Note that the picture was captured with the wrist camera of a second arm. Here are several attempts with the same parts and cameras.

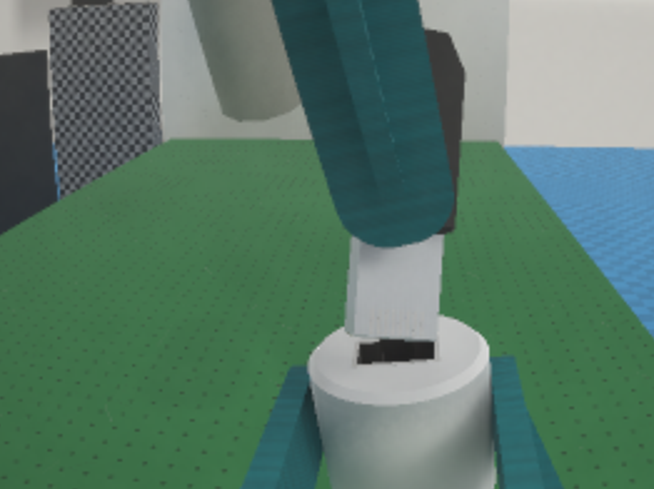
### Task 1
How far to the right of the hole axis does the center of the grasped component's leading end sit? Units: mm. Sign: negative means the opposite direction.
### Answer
-1

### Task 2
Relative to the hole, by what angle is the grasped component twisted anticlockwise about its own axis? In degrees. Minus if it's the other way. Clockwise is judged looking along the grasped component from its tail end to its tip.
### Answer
17

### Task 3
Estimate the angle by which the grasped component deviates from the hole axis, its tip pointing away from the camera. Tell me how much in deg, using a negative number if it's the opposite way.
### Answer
-23

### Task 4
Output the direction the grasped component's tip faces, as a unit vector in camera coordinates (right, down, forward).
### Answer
[-0.06, 0.98, -0.19]

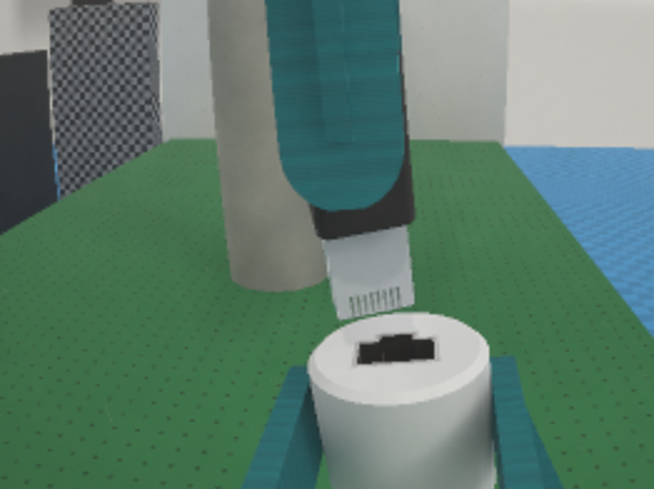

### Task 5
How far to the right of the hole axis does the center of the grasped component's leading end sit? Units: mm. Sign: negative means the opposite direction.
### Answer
-3

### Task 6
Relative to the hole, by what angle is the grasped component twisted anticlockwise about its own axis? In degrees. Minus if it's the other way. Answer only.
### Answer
14

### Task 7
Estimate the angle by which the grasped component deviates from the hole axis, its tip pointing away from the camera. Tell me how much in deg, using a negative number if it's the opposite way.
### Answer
11

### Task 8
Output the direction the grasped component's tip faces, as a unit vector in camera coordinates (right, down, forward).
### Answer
[0.05, 0.91, 0.41]

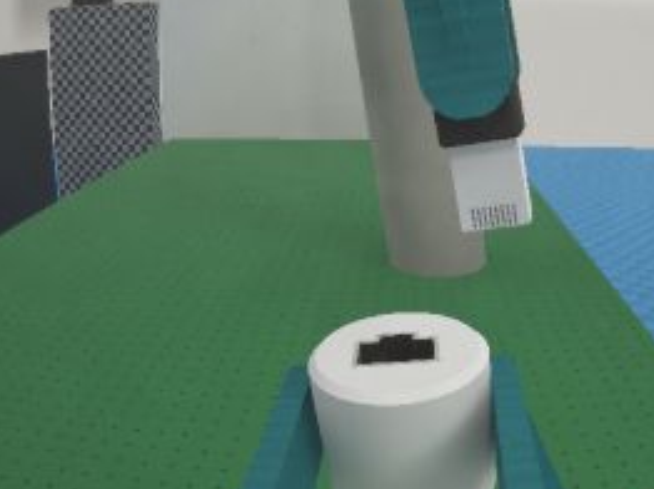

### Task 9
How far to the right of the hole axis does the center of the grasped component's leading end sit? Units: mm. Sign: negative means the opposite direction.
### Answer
18

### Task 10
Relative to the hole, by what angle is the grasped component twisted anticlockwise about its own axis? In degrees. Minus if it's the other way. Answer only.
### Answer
-12

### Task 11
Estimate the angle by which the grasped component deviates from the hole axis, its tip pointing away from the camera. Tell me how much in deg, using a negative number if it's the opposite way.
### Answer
-5

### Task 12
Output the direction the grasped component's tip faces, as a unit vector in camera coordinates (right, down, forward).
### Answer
[0.17, 0.97, 0.15]

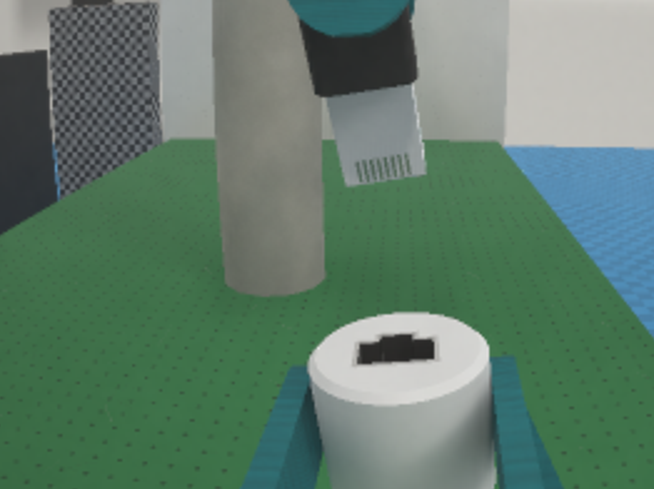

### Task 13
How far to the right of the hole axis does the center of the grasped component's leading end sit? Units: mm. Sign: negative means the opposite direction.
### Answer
1

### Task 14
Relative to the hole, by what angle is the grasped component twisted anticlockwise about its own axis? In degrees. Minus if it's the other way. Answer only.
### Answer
0

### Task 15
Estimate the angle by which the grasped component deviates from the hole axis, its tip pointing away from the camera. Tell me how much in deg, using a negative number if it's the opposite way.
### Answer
16

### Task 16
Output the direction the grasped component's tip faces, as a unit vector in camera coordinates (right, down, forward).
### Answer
[0.12, 0.86, 0.50]

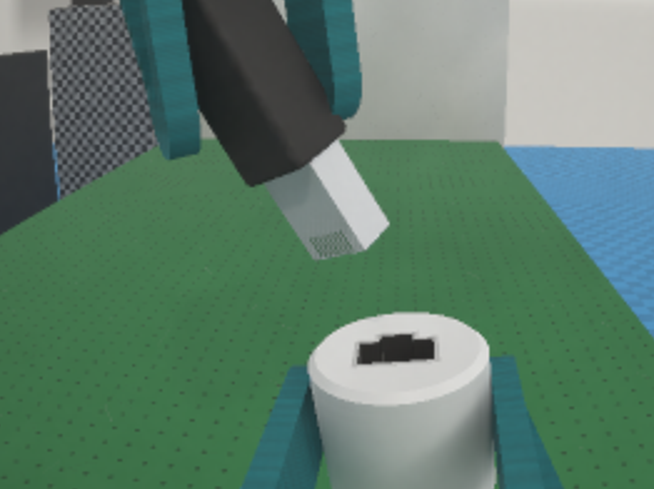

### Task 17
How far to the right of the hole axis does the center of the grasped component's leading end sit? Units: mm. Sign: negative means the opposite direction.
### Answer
-5

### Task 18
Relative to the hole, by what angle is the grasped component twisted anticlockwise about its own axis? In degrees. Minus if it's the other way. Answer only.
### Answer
-35

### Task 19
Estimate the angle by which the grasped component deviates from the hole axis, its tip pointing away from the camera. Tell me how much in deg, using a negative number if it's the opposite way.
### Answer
2

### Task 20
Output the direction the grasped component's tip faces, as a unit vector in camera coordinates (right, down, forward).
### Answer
[0.47, 0.83, 0.29]

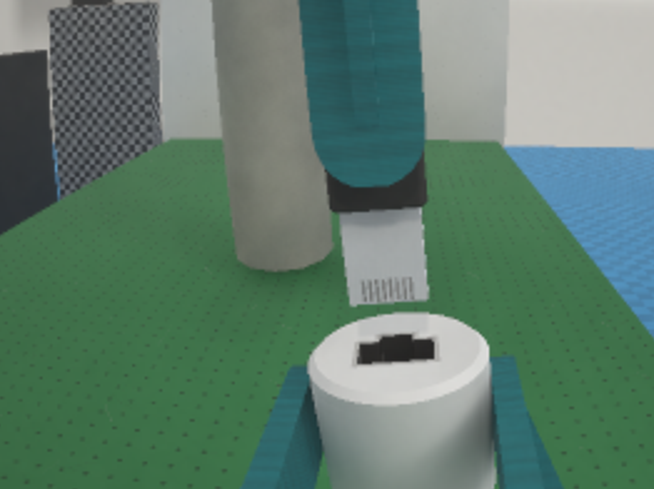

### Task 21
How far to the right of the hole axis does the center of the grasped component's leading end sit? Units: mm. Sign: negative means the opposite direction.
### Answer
0

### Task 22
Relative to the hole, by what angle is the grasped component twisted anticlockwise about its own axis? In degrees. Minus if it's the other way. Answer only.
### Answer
0

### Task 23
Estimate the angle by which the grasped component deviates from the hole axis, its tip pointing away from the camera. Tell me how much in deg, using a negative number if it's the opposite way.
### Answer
0

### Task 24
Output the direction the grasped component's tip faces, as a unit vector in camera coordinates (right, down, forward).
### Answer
[0.06, 0.97, 0.23]

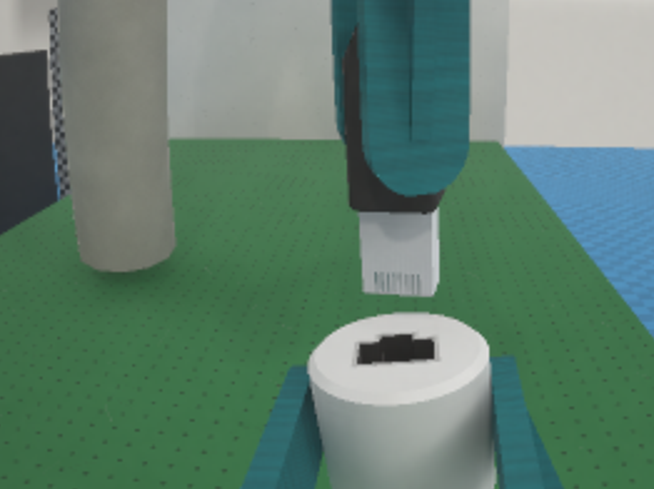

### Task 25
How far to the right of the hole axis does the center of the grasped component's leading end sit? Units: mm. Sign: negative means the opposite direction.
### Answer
2

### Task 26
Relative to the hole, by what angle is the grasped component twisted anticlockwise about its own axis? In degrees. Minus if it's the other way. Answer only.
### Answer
-11

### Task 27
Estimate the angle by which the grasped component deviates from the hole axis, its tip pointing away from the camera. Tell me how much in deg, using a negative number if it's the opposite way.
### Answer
2

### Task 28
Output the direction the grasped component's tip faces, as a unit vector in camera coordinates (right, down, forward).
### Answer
[0.01, 0.97, 0.26]

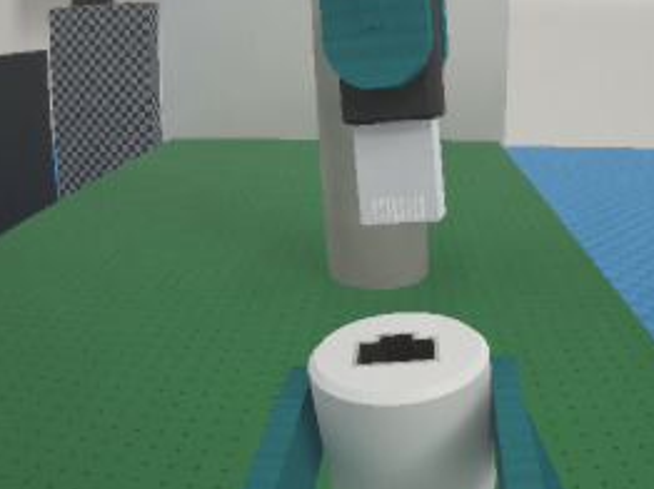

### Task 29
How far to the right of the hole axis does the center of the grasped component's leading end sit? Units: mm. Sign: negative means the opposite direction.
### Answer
3

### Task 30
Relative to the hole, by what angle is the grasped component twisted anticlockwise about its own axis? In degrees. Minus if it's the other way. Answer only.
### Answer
-10

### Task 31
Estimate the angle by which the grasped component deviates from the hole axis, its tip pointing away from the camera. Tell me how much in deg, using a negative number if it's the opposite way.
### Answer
-8

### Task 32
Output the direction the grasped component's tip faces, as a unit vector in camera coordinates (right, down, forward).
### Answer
[0.07, 0.99, 0.09]
